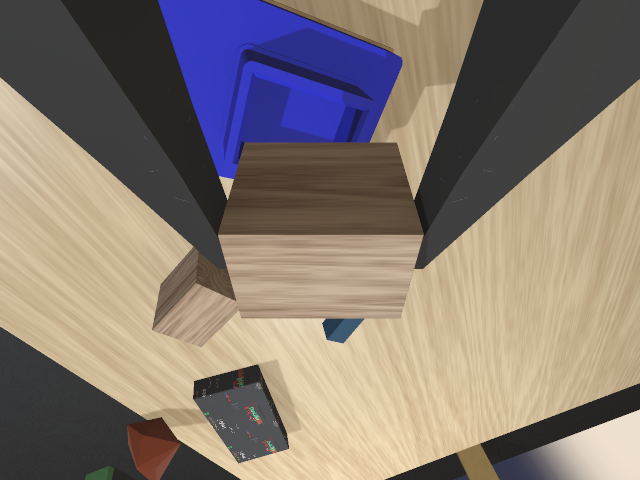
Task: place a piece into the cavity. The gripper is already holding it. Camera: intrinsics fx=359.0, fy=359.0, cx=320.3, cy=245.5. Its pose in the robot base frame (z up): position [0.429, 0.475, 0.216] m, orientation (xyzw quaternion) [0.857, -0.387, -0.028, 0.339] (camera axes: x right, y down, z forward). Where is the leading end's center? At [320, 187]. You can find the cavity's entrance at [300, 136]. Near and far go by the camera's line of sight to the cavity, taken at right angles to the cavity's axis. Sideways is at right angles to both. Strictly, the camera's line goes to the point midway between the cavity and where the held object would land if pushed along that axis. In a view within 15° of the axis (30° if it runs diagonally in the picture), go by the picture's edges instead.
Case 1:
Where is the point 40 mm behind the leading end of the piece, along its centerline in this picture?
[320, 270]
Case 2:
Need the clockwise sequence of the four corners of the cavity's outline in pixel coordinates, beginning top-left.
[256, 78], [364, 112], [336, 182], [237, 160]
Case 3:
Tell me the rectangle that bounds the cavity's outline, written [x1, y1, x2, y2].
[237, 78, 364, 182]
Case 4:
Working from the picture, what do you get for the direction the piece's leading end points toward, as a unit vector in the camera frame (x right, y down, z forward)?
[0.00, -0.71, 0.70]
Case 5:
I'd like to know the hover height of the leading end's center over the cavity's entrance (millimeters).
47.3 mm
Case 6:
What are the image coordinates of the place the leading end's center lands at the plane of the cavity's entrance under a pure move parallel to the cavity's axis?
[299, 139]
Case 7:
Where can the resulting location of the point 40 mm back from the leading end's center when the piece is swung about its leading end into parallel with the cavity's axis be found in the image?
[351, 255]
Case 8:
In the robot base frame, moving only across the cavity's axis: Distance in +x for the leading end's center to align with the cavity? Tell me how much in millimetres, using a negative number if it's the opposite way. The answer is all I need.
1.6
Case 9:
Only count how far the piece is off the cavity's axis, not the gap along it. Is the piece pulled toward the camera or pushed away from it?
pushed
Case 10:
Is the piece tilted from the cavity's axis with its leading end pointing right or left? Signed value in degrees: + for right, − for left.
14
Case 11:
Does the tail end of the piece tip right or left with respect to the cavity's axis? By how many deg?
left, 14°
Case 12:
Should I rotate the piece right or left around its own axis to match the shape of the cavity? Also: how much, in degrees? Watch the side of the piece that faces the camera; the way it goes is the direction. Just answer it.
right, 20°
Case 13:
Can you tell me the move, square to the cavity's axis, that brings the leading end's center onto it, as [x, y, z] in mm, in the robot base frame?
[1.6, 0.5, 0.0]
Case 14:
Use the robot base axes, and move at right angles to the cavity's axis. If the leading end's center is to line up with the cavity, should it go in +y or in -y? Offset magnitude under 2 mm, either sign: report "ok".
ok
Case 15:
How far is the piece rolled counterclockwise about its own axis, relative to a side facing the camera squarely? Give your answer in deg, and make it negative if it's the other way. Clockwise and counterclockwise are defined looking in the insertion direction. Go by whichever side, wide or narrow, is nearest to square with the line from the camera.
0
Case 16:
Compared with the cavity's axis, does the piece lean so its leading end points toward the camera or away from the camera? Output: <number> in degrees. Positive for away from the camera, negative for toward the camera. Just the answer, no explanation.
-2
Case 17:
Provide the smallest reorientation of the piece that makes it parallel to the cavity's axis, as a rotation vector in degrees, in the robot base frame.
[3, 14, 0]
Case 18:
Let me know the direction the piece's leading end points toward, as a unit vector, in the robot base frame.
[0.24, -0.06, -0.97]
